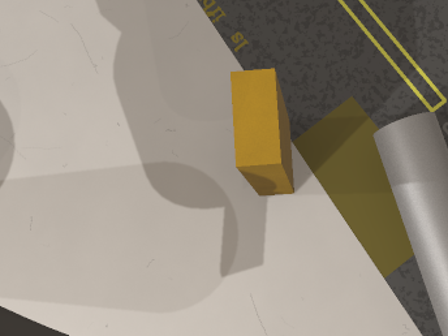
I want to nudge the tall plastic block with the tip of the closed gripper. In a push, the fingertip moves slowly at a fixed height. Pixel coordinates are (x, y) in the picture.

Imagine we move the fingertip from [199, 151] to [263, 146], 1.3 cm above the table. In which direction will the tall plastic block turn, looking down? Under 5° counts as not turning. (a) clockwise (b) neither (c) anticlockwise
a
